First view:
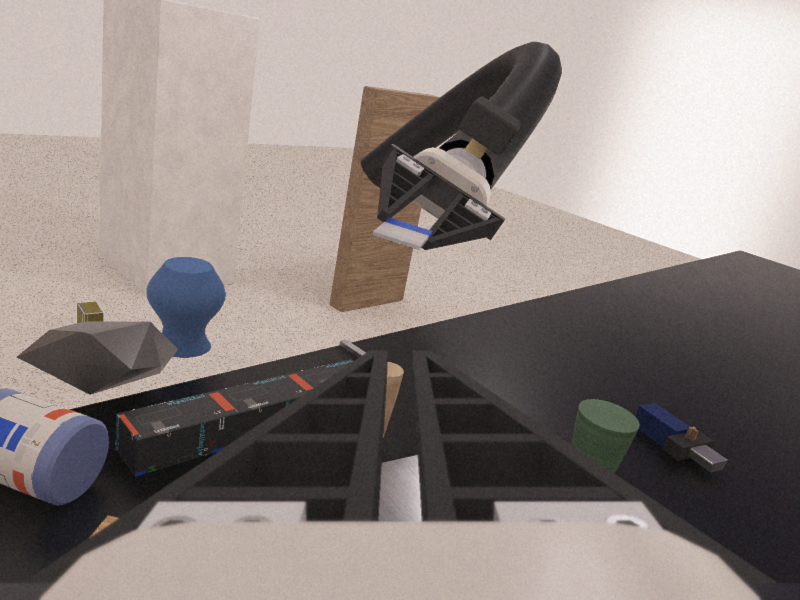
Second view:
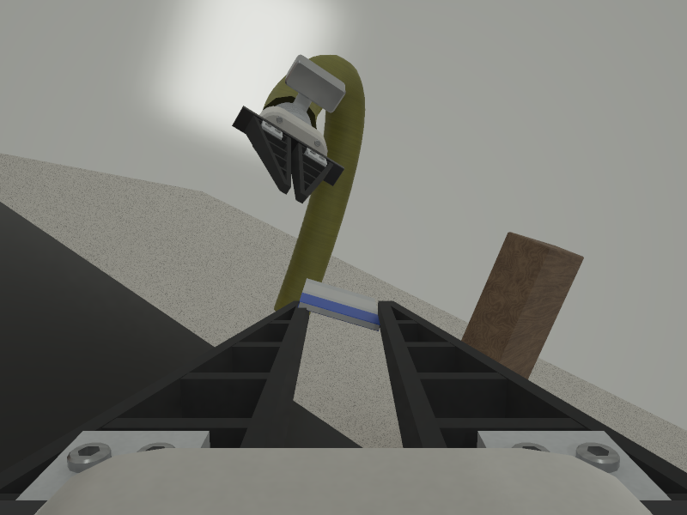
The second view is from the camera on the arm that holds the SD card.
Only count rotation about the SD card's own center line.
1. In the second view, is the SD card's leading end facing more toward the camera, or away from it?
Away
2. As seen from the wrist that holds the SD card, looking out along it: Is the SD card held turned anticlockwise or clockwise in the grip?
Clockwise
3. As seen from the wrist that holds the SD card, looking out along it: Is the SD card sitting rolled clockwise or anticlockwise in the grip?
Clockwise
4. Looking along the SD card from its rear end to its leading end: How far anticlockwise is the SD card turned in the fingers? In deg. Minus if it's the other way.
-16.9
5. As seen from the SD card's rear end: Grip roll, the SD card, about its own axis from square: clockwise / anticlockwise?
Clockwise
